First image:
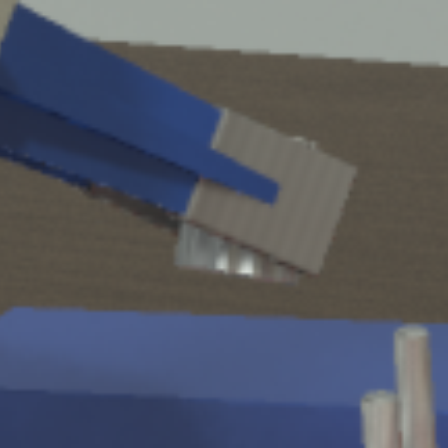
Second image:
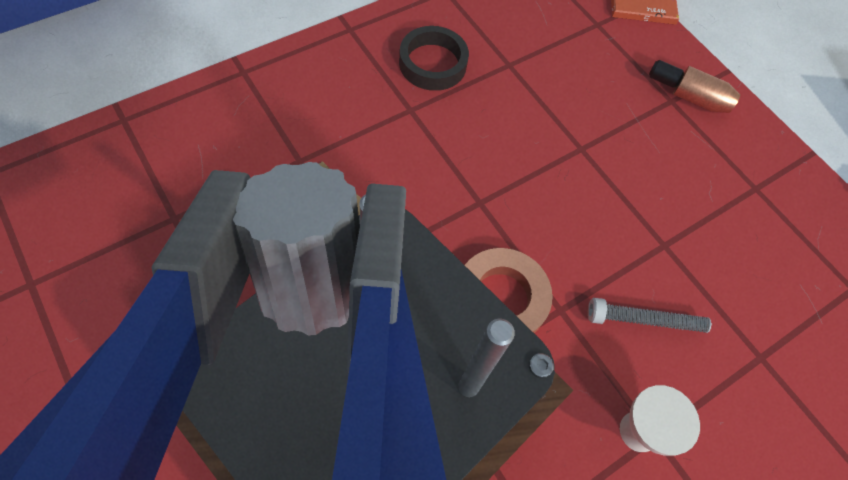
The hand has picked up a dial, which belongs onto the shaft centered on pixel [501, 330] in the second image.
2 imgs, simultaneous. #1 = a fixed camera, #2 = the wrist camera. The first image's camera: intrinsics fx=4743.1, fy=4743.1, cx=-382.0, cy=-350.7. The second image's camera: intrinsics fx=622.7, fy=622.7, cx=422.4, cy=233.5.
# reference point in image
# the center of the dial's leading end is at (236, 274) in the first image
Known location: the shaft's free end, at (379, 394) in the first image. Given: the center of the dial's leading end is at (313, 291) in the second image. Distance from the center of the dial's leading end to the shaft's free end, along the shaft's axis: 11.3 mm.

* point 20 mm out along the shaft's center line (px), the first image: (370, 254)
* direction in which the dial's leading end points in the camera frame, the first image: [-0.16, 0.98, -0.14]
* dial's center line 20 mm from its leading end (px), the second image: (294, 203)
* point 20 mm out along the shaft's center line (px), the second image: (524, 291)
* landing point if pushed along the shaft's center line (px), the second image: (318, 314)
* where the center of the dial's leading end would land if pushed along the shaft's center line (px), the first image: (241, 350)
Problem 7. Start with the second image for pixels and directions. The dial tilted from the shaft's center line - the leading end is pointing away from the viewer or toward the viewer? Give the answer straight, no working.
toward
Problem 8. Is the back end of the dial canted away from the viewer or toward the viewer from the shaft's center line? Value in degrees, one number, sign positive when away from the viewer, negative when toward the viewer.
18
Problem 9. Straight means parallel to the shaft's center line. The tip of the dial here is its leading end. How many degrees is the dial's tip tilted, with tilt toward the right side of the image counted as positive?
7°
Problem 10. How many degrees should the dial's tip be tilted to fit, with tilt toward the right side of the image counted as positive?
-7°
